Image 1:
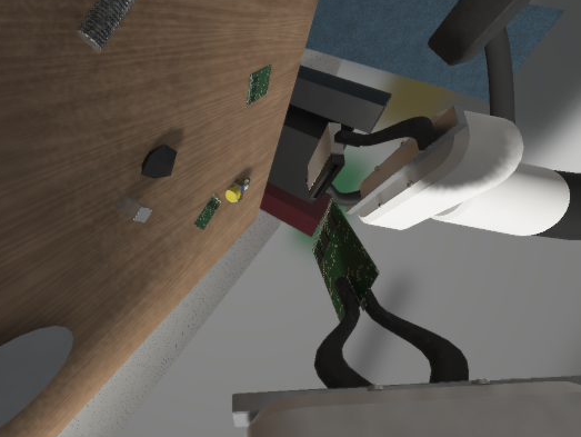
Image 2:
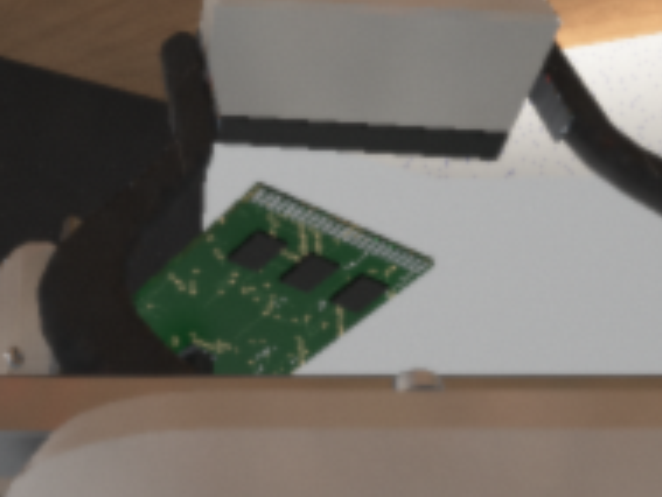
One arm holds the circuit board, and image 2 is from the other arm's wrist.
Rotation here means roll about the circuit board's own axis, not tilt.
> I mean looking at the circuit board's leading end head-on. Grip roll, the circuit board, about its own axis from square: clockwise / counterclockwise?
counterclockwise
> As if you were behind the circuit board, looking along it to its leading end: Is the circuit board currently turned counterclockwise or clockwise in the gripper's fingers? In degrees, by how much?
clockwise, 9.0°
